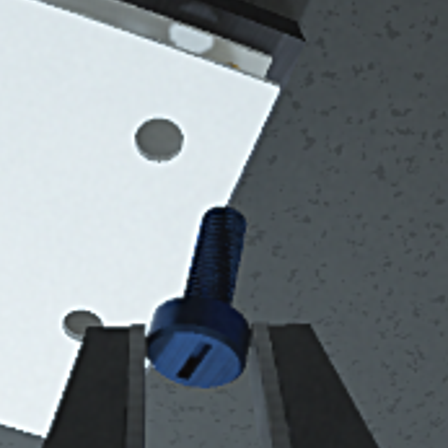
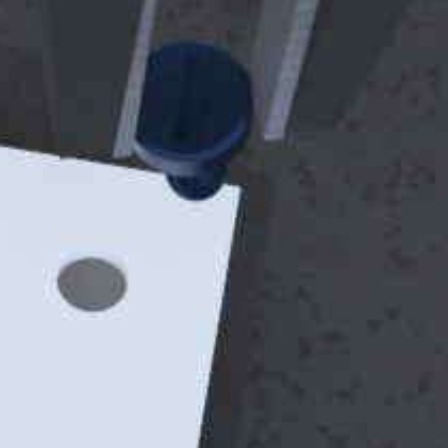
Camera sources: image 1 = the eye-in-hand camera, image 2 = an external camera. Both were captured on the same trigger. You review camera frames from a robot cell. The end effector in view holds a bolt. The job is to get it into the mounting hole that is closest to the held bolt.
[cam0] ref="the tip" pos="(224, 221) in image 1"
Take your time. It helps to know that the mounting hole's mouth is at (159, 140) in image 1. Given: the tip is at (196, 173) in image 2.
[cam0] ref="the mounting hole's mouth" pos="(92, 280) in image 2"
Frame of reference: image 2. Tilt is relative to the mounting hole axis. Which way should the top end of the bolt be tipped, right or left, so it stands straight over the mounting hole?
It should be tipped right.

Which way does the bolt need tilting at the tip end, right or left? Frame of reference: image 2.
Left

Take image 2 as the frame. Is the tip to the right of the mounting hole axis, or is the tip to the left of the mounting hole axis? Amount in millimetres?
Right, 9.0 mm

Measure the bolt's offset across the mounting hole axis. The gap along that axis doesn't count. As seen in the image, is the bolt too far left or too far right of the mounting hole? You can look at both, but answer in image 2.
Too far right

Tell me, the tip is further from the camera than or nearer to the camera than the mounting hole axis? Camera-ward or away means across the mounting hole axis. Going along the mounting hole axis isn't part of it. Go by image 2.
Further

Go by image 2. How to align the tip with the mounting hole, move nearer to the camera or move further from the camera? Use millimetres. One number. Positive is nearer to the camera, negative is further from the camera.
+1.7

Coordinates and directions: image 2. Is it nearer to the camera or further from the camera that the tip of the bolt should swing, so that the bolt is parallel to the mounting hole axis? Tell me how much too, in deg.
Nearer, 15.1°

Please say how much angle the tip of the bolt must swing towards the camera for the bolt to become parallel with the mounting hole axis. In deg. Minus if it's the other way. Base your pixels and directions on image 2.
+15.1
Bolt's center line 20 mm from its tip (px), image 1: (197, 344)
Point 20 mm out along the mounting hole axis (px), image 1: (153, 207)
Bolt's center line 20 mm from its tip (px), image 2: (187, 106)
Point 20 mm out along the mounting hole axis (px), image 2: (101, 183)
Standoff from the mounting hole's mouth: 21.4 mm
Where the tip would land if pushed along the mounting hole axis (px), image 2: (178, 278)
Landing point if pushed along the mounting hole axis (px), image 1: (218, 147)

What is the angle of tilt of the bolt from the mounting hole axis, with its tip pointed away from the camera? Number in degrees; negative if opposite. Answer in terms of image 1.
-12.6
